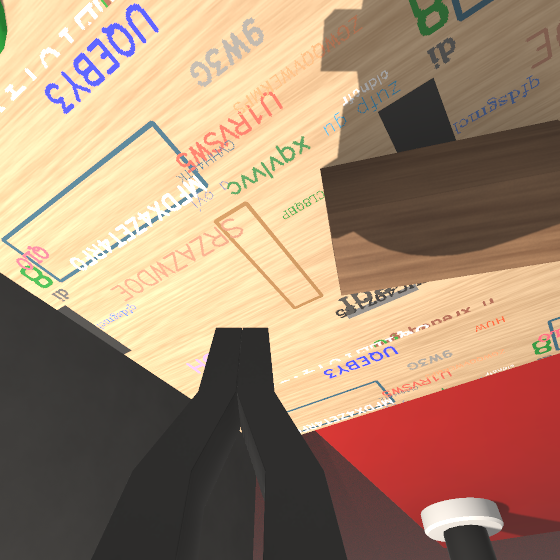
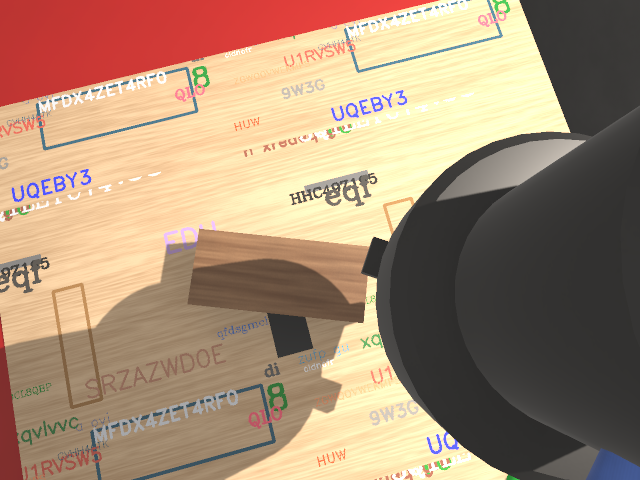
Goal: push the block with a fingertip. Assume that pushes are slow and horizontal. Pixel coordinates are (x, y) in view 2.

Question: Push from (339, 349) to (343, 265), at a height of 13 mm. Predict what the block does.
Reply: It slides, and turns counterclockwise by about 40° (seen from above).
